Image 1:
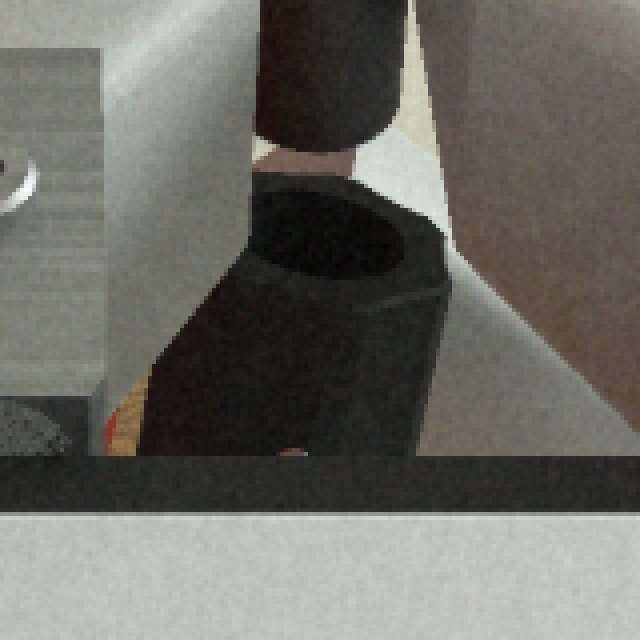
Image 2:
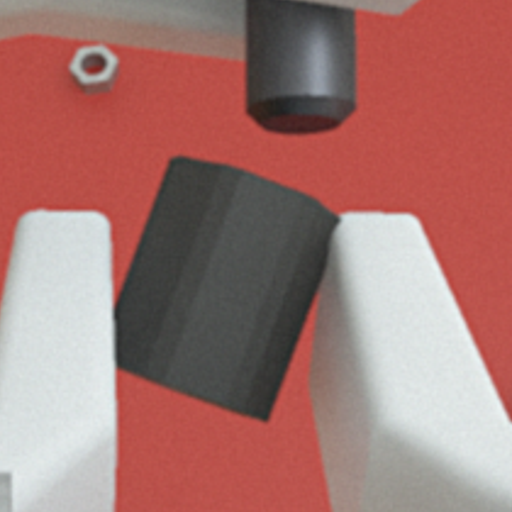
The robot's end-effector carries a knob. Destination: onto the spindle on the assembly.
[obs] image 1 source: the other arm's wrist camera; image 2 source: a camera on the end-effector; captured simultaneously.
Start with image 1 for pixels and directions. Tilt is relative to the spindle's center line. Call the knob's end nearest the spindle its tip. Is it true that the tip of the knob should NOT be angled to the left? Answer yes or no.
no

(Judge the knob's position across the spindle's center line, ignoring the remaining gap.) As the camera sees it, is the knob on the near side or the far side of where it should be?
the near side

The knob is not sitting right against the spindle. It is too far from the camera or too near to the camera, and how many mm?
Too near to the camera, by 4 mm.

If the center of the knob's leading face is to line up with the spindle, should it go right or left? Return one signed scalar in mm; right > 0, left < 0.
-1

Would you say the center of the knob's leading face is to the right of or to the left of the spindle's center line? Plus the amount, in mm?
right, 1 mm

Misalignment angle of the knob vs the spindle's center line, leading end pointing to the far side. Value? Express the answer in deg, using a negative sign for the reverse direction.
+20

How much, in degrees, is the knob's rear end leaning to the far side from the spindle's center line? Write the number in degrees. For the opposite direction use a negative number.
-20
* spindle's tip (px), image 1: (313, 107)
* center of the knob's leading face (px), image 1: (318, 233)
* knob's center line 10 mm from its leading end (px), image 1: (285, 400)
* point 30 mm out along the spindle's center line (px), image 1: (294, 473)
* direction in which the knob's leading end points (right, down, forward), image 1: [0.14, -0.92, -0.35]
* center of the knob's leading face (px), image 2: (255, 188)
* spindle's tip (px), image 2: (300, 124)
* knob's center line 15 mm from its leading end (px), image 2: (187, 369)
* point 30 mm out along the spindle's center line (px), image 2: (302, 506)
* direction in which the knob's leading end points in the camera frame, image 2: [0.35, -0.94, 0.00]
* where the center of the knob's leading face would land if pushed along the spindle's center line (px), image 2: (255, 121)
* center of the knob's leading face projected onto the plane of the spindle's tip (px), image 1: (322, 161)
